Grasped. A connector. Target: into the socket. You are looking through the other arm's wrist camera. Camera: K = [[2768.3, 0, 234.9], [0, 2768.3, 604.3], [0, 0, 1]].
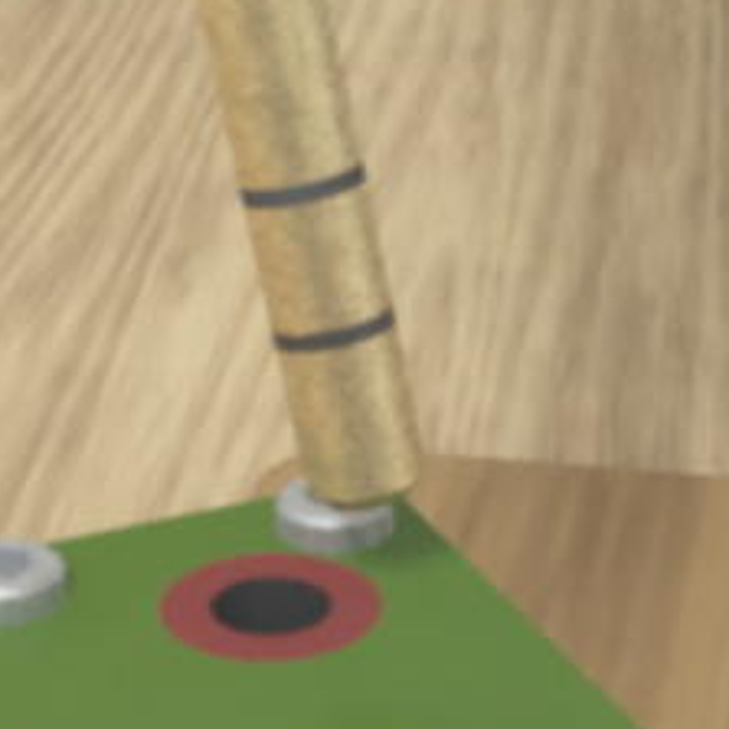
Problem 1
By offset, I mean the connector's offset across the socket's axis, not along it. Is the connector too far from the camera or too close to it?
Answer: Too close to the camera, by 3 mm.
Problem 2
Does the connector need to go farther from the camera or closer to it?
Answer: Farther from the camera, by 3 mm.
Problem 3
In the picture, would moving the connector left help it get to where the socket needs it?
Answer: Yes
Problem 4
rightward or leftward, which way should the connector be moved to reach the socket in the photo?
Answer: leftward
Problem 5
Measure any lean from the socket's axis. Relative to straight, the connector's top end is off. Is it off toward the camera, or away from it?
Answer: away
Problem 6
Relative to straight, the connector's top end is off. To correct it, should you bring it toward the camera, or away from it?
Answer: toward
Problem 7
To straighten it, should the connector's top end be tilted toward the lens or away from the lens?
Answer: Toward the lens, 7.5 degrees.
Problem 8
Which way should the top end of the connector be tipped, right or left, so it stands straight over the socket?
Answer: It should be tipped right.
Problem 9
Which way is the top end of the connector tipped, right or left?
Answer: It's tipped left.
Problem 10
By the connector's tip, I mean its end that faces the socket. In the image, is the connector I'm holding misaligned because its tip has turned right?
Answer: Yes
